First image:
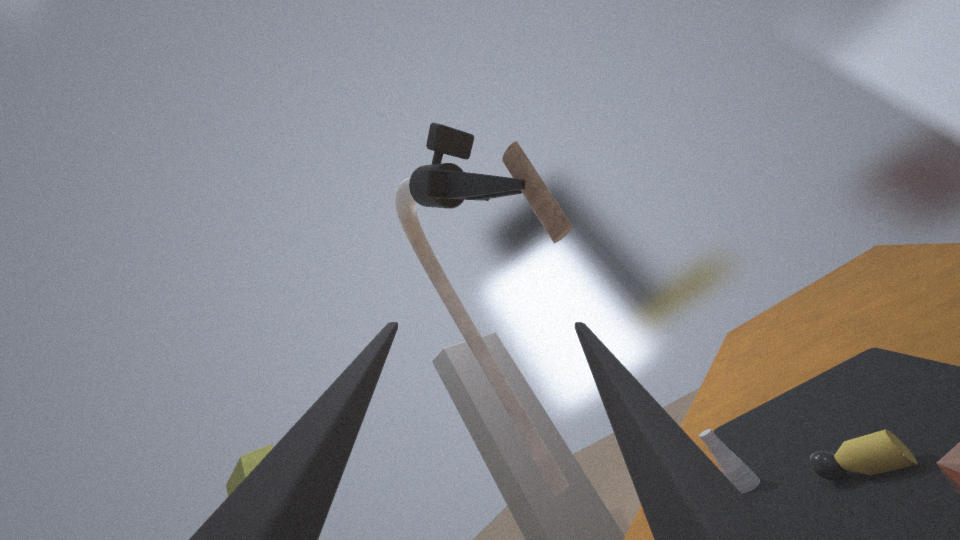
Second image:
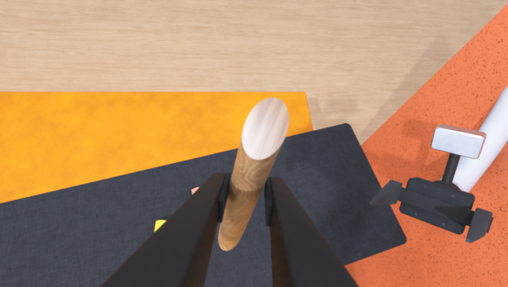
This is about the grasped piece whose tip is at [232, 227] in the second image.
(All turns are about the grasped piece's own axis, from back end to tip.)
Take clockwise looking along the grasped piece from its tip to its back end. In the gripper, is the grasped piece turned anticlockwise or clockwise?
Anticlockwise
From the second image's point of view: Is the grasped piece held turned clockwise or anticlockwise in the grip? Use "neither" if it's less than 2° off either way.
Clockwise
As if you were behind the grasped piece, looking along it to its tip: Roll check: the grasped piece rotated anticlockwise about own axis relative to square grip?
No
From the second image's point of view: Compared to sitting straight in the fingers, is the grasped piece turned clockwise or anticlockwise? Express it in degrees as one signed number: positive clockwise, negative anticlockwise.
15
